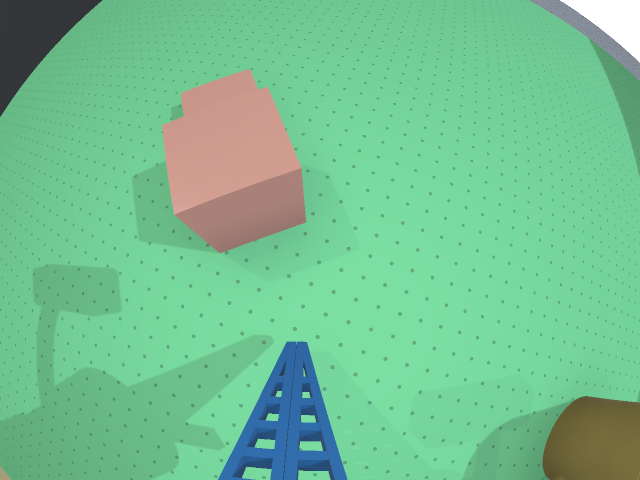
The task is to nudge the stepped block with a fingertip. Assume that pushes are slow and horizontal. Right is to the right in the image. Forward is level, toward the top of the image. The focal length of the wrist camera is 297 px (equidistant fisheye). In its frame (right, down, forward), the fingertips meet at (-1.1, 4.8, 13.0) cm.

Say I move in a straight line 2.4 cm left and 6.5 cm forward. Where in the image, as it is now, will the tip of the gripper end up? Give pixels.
(251, 212)

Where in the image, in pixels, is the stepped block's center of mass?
(234, 156)

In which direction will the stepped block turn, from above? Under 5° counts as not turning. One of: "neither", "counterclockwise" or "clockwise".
neither
